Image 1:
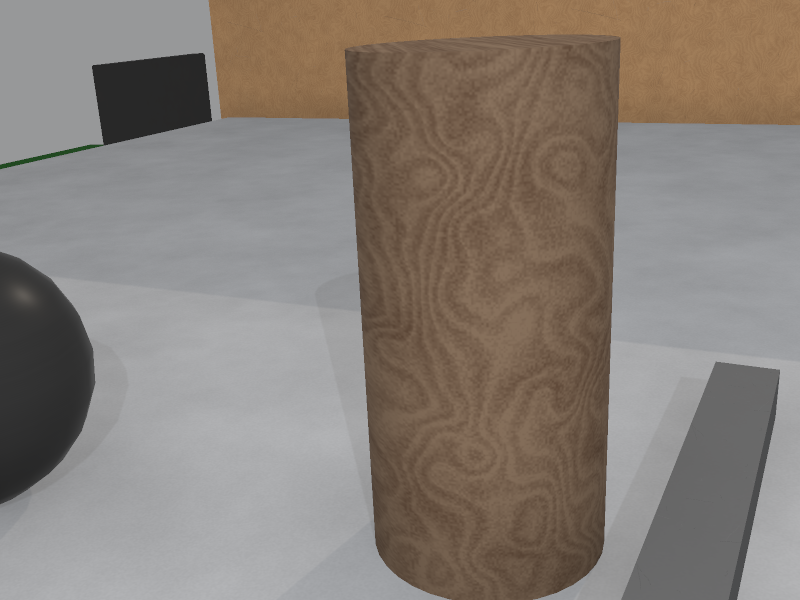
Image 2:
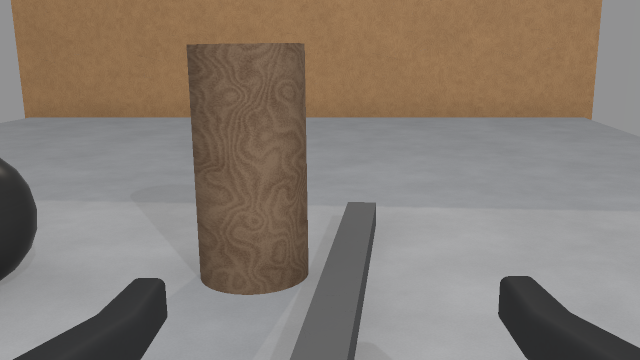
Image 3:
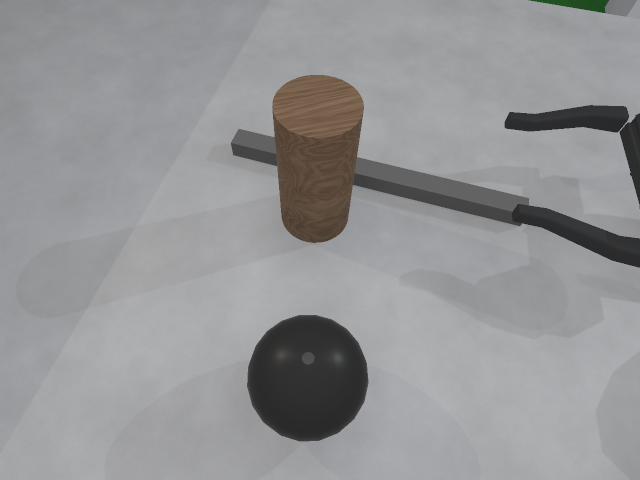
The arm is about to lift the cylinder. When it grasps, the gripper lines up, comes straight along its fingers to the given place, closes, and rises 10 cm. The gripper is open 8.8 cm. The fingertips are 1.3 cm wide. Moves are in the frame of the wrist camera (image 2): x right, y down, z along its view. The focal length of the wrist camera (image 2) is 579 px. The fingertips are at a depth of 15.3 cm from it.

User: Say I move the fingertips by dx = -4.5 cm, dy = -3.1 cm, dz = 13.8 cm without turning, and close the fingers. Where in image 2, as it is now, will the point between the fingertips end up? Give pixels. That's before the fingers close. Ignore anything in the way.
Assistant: (236, 180)

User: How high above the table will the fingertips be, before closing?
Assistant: 5.2 cm

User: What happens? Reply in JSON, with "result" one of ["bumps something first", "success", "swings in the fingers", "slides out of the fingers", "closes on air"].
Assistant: {"result": "success"}
